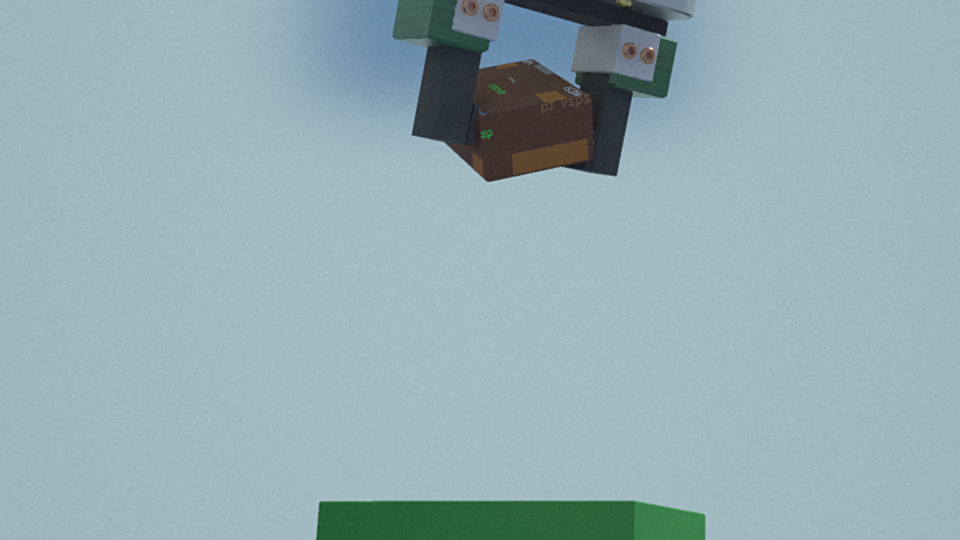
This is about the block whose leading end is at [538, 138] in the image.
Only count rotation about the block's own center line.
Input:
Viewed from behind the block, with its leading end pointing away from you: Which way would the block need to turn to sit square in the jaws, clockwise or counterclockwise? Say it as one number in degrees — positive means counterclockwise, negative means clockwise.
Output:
23.8
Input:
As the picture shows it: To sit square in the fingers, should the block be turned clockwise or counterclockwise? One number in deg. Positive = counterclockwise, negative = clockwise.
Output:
-23.8
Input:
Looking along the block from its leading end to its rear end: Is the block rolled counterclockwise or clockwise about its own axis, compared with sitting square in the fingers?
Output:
counterclockwise
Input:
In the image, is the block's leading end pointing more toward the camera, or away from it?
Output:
toward
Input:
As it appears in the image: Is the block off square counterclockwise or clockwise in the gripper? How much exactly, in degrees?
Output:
23.8 degrees counterclockwise
